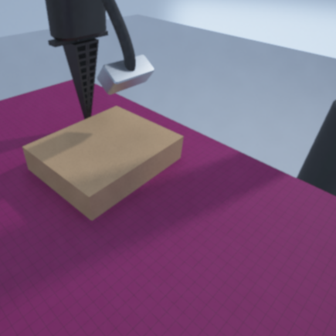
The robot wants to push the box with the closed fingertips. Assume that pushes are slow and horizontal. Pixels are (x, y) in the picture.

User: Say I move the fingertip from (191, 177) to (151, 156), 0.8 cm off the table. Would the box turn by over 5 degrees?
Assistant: Yes
